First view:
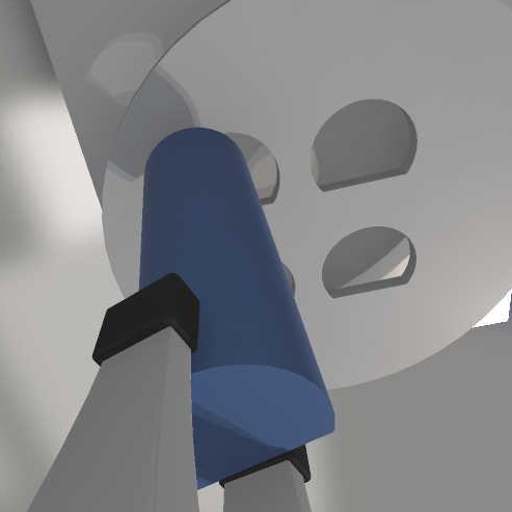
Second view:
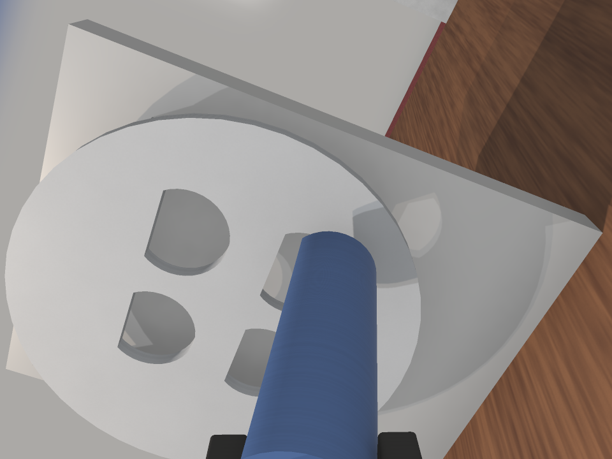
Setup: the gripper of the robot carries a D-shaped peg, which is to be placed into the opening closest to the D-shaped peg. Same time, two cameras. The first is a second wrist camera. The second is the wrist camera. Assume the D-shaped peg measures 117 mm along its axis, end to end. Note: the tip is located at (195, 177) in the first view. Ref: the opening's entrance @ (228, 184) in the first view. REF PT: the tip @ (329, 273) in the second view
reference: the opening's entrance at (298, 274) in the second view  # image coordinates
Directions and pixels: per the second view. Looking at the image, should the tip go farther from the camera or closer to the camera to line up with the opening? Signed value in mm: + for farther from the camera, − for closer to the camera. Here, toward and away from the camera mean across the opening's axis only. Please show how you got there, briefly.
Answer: The second view: tip at (329, 273), opening at (298, 274)
The first view: tip at (195, 177), opening at (228, 184)
Let g be the gap along the axis, d the offset away from the second view's camera, and s the offset to the right in the second view
s ≈ 13.4 mm
In the second view it looks -1.6 mm out along the axis: 0.51 g + 0.86 d - 0.04 s = -1.6
In the first view it looks -11.2 mm across the axis (right is positive): 0.96 d - 0.27 s = -11.2
Solving: g = 11.2 mm, d = -7.9 mm
Answer: +7.9
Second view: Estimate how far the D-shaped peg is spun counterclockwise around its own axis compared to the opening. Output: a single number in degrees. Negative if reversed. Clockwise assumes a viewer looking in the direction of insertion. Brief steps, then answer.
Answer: Across its tip, its midline runs from (293, 272) to (366, 275)
Matched to the opening, that would run from (295, 260) to (363, 287)
So it's rolled about 22° counterclockwise
Answer: +22
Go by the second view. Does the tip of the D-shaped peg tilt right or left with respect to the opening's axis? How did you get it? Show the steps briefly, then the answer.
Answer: Tip at (329, 273)
50 mm back along its center line: (318, 344)
If it were straight, that would be at (330, 348)
The difference has a component of 12.0 px left
At about 2.92 px/mm, that's 12.0 / 2.92 = 4.1 mm
Its tail end leans asin(4.1 / 50) = 5° that way, so its tip points right
Answer: right
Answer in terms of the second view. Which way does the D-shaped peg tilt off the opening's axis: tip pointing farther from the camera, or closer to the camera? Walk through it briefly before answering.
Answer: If it were straight, the D-shaped peg would be seen about 31° from end-on
It's seen about 29° from end-on
Its tail end leans 31 - 29 = 2° closer to the camera, so its tip points farther from the camera
Answer: farther
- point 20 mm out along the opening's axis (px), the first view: (233, 203)
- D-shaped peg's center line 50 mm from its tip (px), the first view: (206, 249)
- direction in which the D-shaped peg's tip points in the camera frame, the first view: [-0.04, -0.58, 0.81]
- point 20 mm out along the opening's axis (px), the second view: (296, 299)
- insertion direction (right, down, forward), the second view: [0.03, -0.44, 0.90]
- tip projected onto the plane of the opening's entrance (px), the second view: (329, 260)
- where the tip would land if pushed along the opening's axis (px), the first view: (194, 168)
